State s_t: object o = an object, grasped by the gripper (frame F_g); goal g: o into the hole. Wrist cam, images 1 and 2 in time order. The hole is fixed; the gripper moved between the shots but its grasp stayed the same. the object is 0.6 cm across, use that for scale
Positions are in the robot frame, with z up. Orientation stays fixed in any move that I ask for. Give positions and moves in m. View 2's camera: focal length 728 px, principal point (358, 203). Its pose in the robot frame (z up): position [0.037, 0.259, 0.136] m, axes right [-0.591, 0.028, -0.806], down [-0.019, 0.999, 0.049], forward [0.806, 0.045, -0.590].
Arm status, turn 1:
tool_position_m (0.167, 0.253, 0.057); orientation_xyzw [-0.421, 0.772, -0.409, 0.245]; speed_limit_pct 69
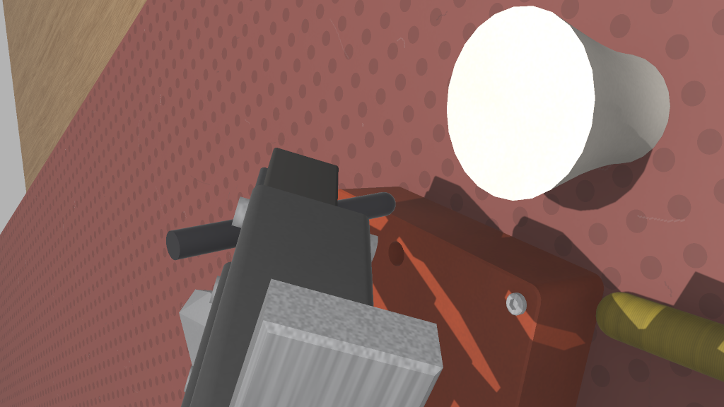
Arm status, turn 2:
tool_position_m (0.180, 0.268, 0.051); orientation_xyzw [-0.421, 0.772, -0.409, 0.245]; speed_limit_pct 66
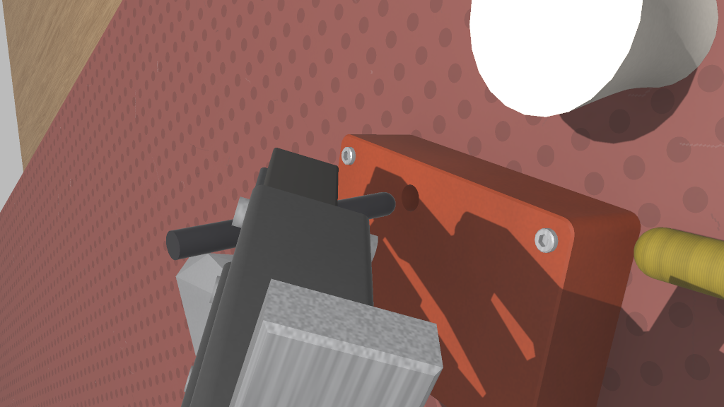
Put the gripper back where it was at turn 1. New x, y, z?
(0.167, 0.253, 0.057)
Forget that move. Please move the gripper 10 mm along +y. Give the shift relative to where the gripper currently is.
(0.000, 0.010, 0.000)
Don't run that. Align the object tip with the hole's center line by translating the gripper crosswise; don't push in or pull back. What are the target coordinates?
(0.176, 0.267, 0.051)
